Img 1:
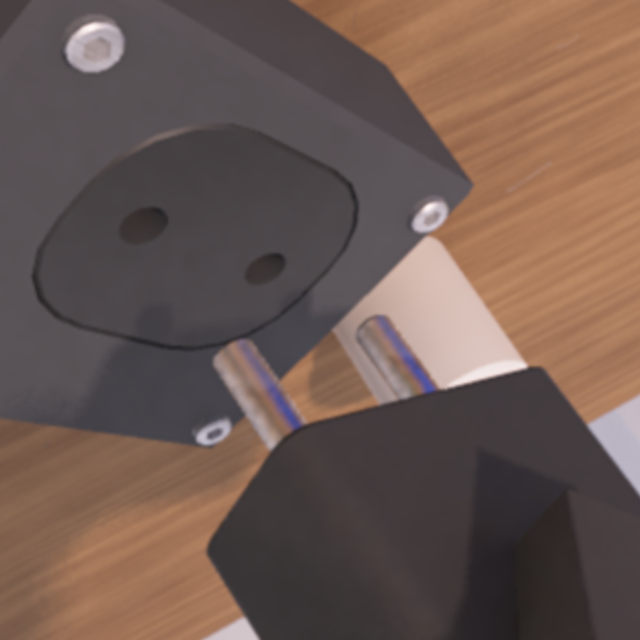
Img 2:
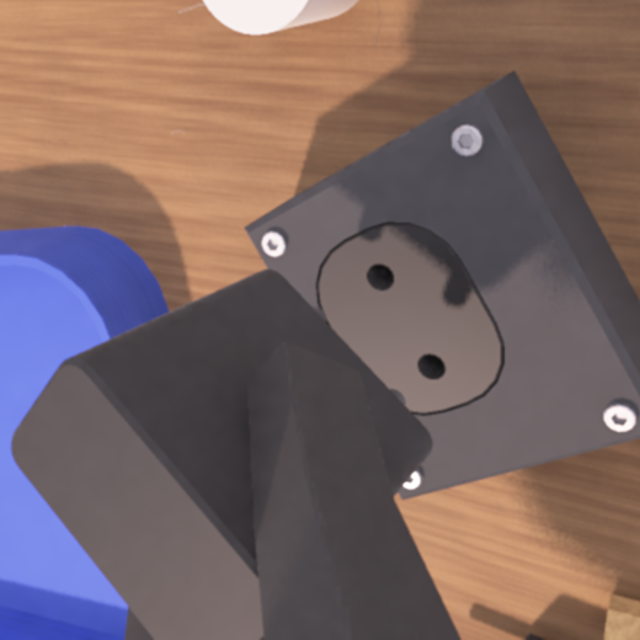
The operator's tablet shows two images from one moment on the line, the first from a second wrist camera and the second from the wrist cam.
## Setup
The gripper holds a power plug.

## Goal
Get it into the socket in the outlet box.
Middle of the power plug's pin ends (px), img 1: (304, 336)
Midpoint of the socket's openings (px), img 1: (208, 248)
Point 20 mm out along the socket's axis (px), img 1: (290, 388)
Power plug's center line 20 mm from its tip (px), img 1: (410, 490)
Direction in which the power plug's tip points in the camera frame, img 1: [-0.57, -0.77, 0.29]
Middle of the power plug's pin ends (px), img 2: (354, 358)
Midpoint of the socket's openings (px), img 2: (406, 322)
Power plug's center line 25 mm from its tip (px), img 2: (282, 412)
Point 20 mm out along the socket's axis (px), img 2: (367, 369)
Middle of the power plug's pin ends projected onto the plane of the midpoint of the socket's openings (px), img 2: (385, 322)
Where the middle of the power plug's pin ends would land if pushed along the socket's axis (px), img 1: (239, 229)

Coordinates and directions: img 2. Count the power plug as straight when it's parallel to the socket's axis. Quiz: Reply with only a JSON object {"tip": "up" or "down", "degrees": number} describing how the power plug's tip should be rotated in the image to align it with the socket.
{"tip": "up", "degrees": 6}

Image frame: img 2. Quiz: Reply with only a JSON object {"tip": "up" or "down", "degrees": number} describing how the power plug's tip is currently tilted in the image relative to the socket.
{"tip": "down", "degrees": 6}

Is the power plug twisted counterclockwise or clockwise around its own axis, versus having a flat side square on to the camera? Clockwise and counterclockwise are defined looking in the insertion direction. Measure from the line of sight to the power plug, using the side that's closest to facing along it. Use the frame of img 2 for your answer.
Counterclockwise

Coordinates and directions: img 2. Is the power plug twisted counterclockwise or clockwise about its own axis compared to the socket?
Counterclockwise

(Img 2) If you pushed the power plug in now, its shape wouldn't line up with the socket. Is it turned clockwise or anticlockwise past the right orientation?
It's turned anticlockwise past it.

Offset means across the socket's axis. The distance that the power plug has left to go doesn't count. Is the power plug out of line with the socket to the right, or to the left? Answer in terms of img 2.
left

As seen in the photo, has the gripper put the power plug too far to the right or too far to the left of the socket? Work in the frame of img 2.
It has put it too far to the left.

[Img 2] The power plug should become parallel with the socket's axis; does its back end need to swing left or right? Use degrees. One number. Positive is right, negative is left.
+4

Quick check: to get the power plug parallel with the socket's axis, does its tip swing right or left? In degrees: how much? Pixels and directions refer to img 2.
4° left

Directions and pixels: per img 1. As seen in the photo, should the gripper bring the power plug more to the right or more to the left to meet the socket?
It should bring it more to the left.
